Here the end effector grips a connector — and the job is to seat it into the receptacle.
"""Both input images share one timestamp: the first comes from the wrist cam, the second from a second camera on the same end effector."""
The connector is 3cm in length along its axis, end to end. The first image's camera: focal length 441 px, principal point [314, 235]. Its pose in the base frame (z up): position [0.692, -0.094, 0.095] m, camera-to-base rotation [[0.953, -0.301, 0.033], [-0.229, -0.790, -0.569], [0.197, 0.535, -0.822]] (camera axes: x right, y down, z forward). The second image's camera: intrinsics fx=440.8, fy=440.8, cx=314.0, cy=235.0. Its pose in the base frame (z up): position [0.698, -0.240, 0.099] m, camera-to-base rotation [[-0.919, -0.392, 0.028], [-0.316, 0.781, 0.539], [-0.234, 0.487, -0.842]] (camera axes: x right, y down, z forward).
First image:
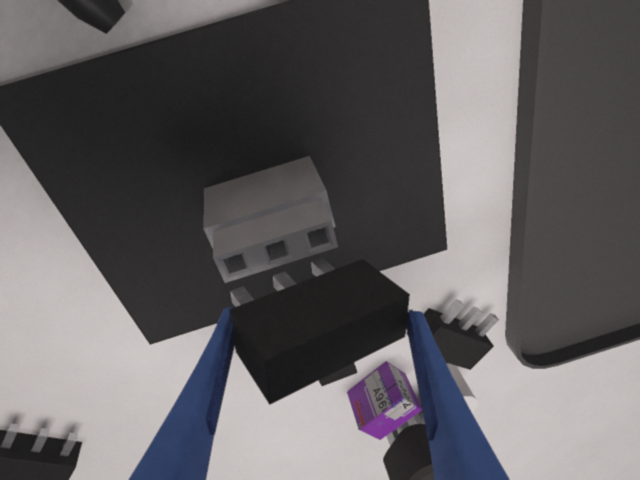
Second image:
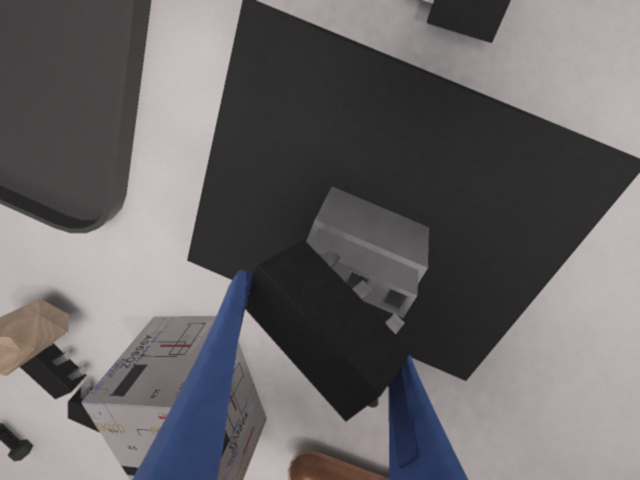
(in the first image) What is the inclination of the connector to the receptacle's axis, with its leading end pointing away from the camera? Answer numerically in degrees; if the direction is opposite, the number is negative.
1

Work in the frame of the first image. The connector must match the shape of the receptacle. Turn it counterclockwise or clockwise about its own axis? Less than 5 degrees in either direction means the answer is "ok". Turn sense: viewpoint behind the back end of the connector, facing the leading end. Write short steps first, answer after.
Across its leading end, its midline runs from [231, 296] to [322, 263]
Matched to the receptacle, that would run from [234, 306] to [321, 254]
So it's rolled about 13° clockwise
Answer: Counterclockwise

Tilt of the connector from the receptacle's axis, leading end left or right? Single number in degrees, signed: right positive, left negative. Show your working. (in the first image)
Leading end at [279, 279]
30 mm back along its center line: [343, 346]
If it were straight, that would be at [297, 366]
The difference has a component of 48.8 px right
At about 4.65 px/mm, that's 48.8 / 4.65 = 10.5 mm
Its back end leans asin(10.5 / 30) = 20° that way, so its leading end points left
Answer: -20

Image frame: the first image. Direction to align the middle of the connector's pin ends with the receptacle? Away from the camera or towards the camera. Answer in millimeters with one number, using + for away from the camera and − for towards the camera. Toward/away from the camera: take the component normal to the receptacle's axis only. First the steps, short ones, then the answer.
The first image: leading end at [279, 279], receptacle at [277, 252]
The second image: leading end at [363, 288], receptacle at [356, 284]
Let g be the gap along the axis, d the offset away from the first image's camera, and s the offset to the right in the first image
s ≈ -1.0 mm
In the first image it looks 7.2 mm out along the axis: 0.58 g + 0.81 d + 0.01 s = 7.2
In the second image it looks 0.7 mm out along the axis: 0.6 g - 0.77 d - 0.22 s = 0.7
Solving: g = 6.4 mm, d = 4.3 mm
Answer: -4.3
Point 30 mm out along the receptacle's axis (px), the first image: [294, 329]
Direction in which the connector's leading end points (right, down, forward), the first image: [-0.52, -0.42, 0.74]
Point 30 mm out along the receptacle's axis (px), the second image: [336, 359]
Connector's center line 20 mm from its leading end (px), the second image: [326, 322]
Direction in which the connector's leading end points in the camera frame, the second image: [0.53, -0.30, 0.79]
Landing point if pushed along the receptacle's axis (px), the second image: [366, 275]
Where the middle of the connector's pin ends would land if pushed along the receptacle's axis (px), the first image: [276, 265]
